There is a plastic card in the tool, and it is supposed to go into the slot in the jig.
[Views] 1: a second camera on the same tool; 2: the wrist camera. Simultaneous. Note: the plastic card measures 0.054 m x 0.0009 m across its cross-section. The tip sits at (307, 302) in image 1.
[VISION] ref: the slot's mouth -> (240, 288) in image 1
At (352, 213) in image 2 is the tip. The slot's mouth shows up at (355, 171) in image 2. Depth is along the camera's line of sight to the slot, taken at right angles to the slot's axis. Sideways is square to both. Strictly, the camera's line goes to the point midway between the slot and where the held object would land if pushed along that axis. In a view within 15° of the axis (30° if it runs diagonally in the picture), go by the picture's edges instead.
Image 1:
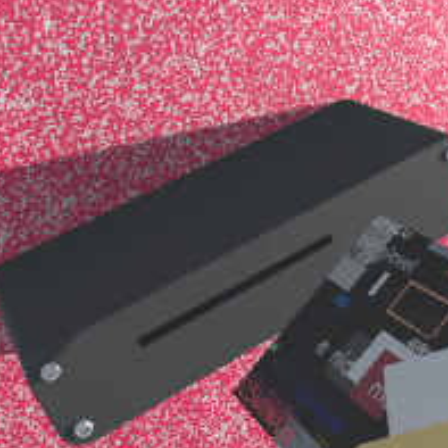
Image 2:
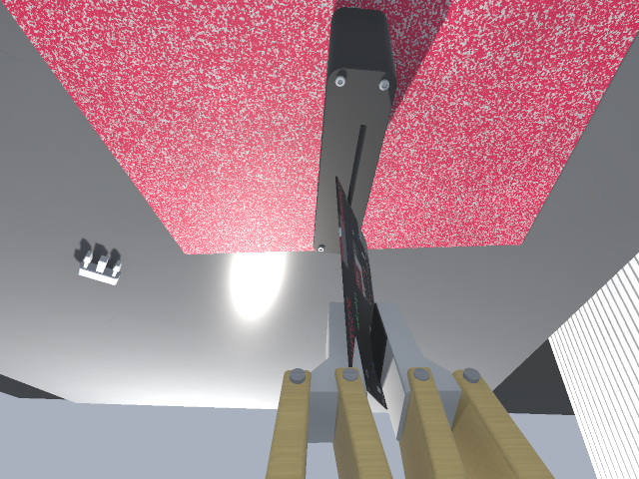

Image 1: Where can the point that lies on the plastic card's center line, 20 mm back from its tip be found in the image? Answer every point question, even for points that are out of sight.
(347, 332)
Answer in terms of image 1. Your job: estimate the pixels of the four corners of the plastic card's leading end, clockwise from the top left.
(374, 219), (376, 221), (238, 389), (235, 387)
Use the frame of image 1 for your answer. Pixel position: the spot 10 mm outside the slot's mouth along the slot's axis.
(256, 303)
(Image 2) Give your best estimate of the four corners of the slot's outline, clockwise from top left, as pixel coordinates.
(360, 124), (367, 125), (350, 207), (345, 207)
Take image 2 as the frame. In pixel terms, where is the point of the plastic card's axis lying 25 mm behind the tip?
(357, 254)
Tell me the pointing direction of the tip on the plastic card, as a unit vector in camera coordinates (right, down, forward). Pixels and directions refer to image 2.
[-0.02, -0.80, 0.60]
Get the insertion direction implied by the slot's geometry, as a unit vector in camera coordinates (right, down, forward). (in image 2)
[0.05, -0.80, 0.60]
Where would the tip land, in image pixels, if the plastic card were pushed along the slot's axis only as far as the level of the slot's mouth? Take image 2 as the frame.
(352, 183)
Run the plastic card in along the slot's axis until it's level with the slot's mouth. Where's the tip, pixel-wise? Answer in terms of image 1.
(270, 271)
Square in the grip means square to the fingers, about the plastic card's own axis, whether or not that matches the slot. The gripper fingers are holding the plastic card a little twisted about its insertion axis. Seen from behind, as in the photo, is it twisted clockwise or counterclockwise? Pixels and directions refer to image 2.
Counterclockwise
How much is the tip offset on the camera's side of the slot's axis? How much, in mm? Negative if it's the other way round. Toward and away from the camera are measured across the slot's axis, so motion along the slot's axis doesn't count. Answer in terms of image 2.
-8.8
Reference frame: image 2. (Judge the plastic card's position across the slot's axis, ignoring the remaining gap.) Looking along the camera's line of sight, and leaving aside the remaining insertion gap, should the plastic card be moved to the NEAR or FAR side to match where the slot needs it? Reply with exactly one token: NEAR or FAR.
NEAR
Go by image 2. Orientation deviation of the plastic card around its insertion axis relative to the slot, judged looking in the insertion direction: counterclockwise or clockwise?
counterclockwise
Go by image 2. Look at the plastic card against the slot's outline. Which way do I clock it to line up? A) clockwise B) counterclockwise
A
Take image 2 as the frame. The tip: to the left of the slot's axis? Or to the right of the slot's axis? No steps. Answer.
Left
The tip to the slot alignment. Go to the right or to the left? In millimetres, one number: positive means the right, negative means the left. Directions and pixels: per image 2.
+1.4
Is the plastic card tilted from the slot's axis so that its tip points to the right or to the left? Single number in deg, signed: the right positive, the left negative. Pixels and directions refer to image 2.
-4
